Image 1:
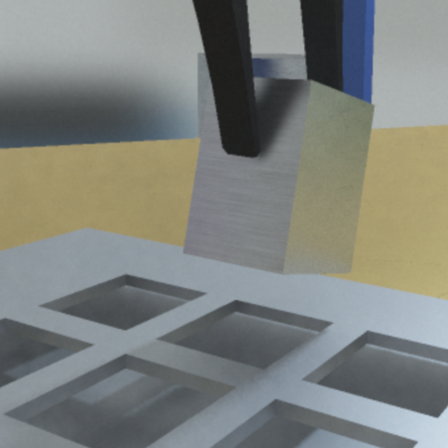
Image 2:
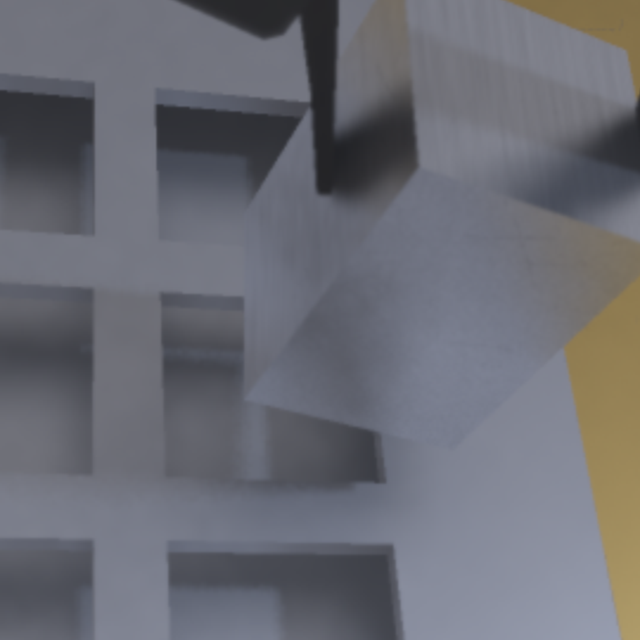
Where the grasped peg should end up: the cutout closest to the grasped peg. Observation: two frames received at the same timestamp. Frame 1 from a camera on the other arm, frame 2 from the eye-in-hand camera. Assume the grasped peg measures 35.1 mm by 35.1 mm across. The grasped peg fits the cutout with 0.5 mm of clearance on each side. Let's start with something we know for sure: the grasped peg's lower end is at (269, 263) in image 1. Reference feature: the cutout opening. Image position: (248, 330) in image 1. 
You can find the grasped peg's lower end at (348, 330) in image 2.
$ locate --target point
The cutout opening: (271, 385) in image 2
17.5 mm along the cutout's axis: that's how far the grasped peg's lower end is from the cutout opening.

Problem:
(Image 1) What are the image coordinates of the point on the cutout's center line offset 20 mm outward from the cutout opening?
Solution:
(248, 263)

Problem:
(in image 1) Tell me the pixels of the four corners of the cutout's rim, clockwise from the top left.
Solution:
(155, 339), (235, 299), (334, 322), (263, 369)

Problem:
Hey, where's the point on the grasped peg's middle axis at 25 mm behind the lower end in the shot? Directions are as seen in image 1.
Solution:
(281, 178)

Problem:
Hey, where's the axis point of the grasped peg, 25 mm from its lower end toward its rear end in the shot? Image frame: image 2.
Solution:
(427, 232)

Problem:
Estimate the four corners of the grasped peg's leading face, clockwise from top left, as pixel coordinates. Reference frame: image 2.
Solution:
(244, 213), (437, 271), (453, 449), (244, 399)

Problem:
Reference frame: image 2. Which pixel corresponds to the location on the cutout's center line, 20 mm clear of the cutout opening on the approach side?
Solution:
(292, 314)

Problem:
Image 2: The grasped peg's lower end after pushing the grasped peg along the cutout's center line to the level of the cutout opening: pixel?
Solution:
(325, 391)

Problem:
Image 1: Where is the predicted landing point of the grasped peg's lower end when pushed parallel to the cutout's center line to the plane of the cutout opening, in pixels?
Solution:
(268, 320)

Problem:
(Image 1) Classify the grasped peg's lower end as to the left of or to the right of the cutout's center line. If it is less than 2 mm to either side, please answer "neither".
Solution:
Right

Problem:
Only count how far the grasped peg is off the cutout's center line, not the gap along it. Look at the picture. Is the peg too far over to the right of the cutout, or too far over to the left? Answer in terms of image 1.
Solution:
right

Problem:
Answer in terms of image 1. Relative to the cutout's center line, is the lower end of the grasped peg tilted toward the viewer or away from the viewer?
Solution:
Toward

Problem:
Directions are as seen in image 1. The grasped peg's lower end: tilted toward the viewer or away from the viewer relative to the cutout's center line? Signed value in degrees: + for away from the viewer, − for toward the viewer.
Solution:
-12

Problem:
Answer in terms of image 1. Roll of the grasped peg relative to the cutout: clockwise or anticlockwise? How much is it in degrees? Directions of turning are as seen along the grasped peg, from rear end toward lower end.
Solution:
3 degrees clockwise

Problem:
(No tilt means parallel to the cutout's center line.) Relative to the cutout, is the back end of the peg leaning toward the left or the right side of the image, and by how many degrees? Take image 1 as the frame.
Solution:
Toward the right side, 8 degrees

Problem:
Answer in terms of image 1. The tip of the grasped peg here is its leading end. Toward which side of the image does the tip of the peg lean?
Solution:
Left

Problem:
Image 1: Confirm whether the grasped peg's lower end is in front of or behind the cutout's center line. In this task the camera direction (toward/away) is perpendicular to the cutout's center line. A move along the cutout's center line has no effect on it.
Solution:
Behind

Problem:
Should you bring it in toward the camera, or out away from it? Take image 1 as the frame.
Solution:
In toward the camera

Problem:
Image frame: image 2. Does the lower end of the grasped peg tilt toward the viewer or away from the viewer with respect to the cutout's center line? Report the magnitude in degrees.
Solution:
5 degrees toward

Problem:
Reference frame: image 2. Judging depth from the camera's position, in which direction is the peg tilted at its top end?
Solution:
Away from the camera's position
